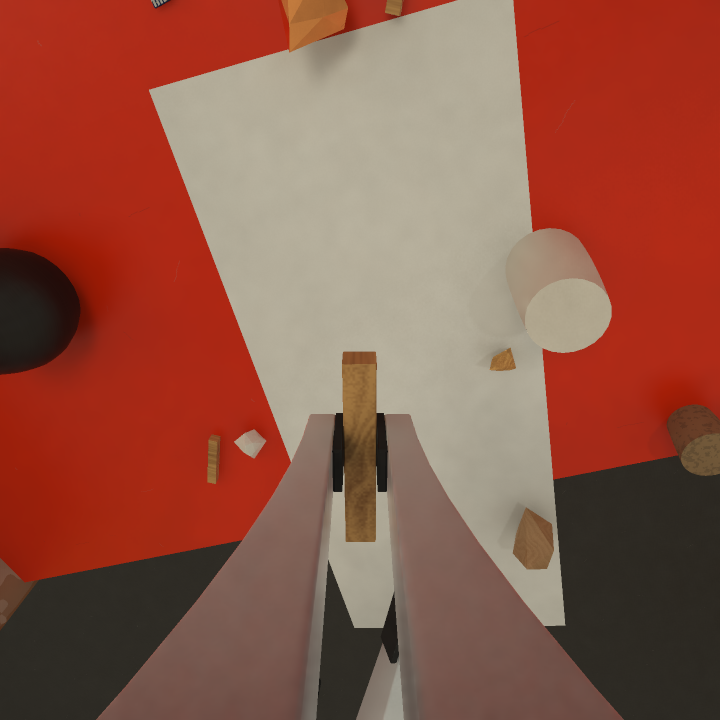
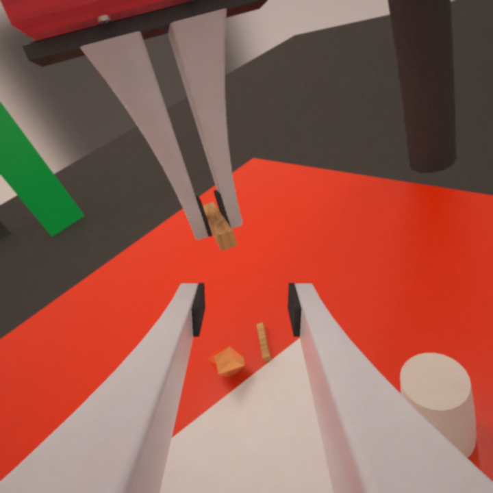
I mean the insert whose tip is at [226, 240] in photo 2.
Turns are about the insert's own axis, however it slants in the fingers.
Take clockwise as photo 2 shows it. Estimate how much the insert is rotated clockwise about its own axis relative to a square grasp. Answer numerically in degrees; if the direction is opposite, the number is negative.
0
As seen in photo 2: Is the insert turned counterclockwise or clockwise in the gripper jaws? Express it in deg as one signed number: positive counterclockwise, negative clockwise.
0
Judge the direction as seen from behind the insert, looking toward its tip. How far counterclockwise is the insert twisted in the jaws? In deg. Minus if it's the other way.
0
